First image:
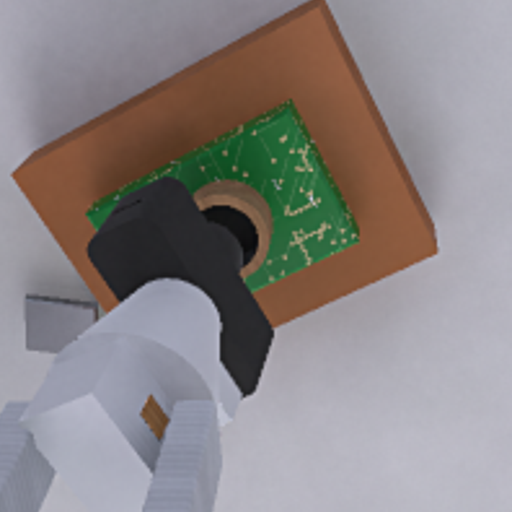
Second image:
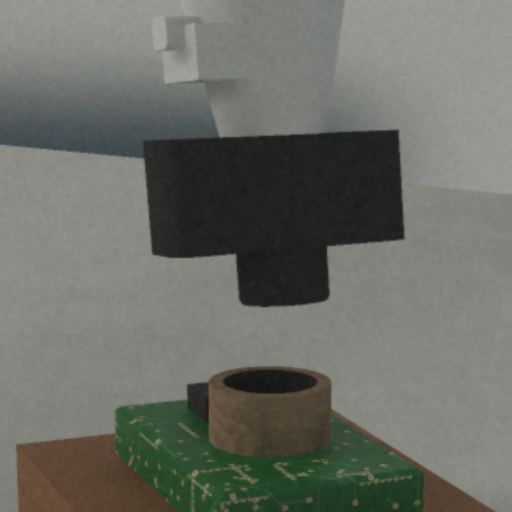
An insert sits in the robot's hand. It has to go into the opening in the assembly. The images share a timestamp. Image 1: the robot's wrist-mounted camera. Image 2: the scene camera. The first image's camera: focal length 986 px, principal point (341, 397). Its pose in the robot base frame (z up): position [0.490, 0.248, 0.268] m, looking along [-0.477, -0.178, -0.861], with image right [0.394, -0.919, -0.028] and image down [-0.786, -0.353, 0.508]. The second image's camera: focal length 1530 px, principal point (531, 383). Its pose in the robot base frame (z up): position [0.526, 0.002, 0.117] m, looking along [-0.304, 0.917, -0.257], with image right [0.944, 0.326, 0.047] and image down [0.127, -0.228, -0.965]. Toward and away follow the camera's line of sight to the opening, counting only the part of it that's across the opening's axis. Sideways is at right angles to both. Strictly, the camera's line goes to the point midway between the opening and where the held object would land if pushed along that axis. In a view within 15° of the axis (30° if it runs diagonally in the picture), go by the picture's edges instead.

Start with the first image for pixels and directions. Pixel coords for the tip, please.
(208, 252)
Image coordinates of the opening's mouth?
(223, 239)
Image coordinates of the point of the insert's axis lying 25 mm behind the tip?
(181, 307)
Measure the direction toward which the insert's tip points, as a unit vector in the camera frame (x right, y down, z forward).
[0.12, -0.57, 0.81]
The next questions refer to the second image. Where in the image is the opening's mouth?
(270, 381)
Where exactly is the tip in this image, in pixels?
(285, 301)
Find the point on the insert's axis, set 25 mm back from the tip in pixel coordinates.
(275, 163)
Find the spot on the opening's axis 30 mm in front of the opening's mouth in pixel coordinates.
(271, 219)
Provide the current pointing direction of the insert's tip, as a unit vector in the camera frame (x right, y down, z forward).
[0.04, 0.98, 0.17]
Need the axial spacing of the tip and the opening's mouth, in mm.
15
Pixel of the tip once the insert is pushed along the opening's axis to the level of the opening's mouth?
(284, 379)
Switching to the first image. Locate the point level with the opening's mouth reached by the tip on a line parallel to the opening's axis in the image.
(217, 229)
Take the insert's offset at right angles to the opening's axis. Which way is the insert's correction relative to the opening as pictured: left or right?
Right
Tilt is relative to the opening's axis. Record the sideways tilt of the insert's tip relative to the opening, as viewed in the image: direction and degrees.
Right, 3°
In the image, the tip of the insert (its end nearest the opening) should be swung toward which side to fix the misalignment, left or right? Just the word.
left
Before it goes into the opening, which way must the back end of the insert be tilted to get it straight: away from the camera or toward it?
The back end must be tilted 6° toward the camera.
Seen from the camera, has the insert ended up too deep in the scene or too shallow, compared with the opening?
Too shallow
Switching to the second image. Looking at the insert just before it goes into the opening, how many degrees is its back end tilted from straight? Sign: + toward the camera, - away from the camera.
-6°
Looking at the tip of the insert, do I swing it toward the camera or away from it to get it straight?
Away
